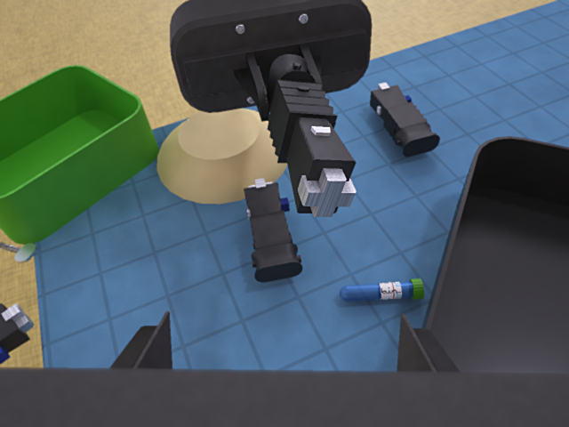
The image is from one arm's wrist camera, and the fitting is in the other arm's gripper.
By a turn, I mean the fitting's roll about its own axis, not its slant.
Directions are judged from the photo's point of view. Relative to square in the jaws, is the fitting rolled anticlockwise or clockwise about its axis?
Clockwise
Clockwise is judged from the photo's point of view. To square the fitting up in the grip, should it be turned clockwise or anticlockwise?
Anticlockwise
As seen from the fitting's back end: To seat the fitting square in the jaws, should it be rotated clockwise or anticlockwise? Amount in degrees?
17 deg clockwise
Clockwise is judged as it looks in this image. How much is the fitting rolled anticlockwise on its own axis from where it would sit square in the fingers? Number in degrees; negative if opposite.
-17
